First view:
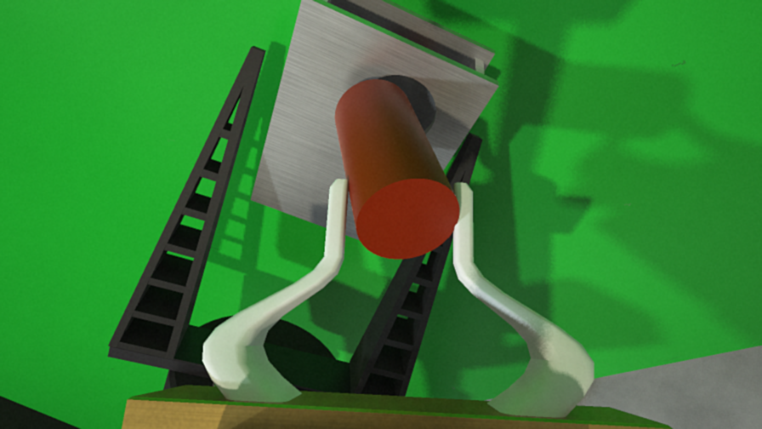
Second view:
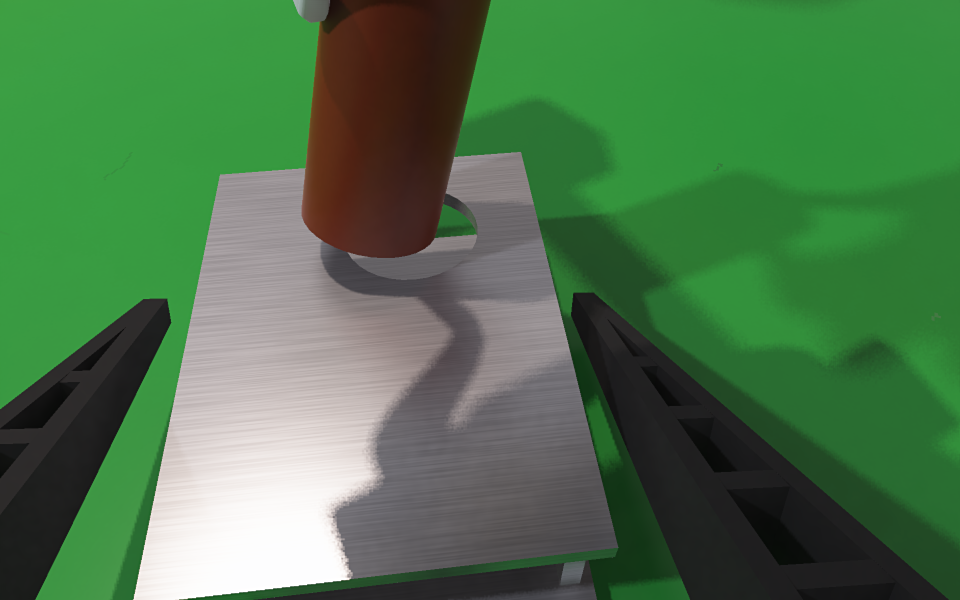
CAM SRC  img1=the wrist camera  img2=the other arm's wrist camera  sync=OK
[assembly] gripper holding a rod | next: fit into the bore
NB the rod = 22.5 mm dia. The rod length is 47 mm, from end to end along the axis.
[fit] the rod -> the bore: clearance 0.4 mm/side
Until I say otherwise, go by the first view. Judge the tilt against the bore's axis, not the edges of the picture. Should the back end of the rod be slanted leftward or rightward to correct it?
It should be slanted leftward.

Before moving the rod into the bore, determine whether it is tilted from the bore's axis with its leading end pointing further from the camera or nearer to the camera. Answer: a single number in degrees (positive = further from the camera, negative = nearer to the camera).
6.8

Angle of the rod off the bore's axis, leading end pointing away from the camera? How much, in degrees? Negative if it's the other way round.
6.8

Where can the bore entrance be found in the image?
(397, 111)

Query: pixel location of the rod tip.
(373, 116)

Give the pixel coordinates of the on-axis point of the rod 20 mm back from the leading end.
(385, 152)

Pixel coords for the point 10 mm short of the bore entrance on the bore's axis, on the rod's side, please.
(393, 129)

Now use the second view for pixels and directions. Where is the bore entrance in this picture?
(410, 231)

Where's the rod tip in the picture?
(370, 218)

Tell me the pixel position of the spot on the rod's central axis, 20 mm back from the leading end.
(389, 106)

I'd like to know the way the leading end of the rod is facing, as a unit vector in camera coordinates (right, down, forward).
[-0.23, 0.77, 0.59]

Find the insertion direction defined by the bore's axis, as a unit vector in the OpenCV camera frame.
[0.00, 0.66, 0.75]

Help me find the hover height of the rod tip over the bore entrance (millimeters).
5 mm

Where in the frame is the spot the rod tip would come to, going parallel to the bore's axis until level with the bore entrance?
(374, 240)

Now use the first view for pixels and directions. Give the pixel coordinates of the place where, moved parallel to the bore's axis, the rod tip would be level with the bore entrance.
(375, 107)
